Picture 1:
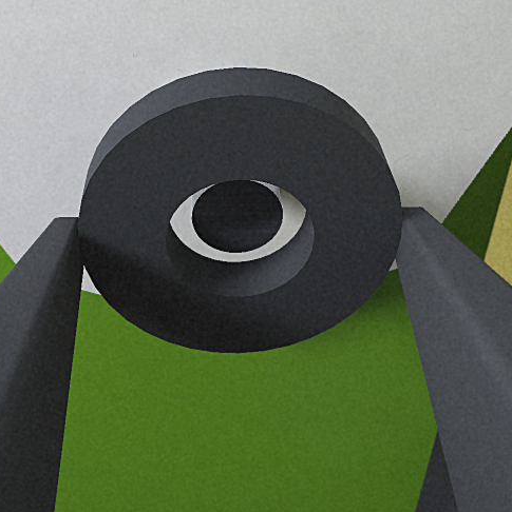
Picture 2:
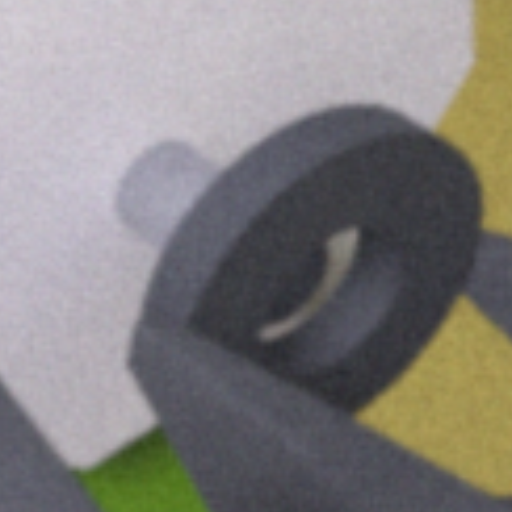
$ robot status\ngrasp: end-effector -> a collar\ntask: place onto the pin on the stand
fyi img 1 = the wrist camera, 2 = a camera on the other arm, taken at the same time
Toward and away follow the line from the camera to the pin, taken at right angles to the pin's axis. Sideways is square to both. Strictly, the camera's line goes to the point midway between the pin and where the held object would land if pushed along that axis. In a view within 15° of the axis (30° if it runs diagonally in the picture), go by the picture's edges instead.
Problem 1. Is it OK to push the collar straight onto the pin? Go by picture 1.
Yes. It's lined up and straight, so guide it straight on.
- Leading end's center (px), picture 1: (237, 208)
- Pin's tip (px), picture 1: (237, 217)
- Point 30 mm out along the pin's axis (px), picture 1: (249, 362)
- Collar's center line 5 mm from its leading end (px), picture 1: (238, 227)
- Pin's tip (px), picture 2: (284, 281)
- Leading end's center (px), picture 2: (288, 269)
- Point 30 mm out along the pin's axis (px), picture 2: (457, 410)
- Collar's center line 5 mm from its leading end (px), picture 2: (315, 289)
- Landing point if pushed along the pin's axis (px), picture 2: (287, 269)
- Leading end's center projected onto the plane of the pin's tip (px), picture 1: (237, 207)
